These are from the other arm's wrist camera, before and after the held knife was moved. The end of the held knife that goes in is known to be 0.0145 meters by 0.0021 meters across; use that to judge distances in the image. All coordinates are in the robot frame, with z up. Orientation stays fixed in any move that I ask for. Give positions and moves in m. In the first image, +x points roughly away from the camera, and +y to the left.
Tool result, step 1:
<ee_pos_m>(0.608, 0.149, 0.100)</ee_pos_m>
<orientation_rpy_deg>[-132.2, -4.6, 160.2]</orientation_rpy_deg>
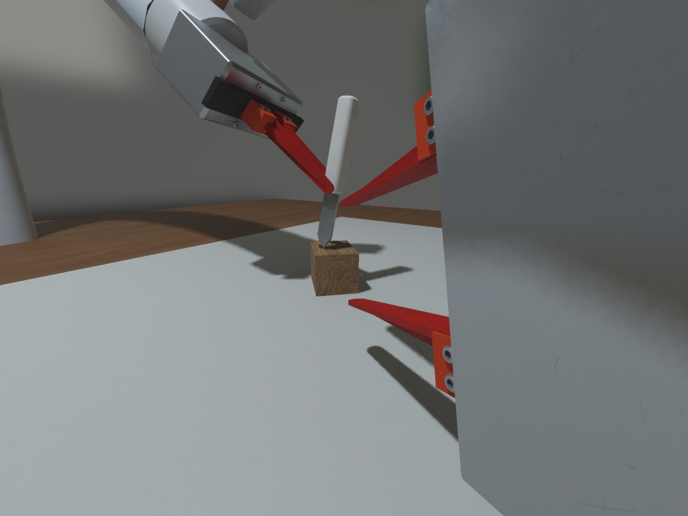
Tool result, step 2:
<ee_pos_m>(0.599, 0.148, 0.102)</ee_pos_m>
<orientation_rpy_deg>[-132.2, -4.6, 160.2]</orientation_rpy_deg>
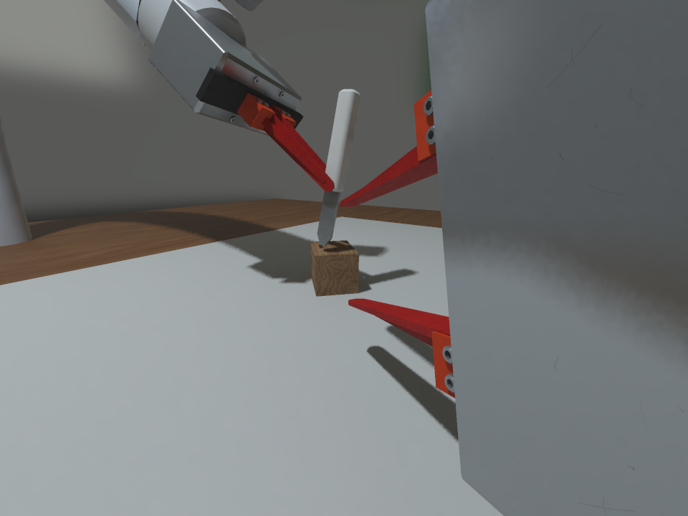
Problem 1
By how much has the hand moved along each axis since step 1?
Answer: (-0.009, -0.001, 0.002)

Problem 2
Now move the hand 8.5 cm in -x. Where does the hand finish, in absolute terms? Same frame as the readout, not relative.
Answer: (0.514, 0.148, 0.102)
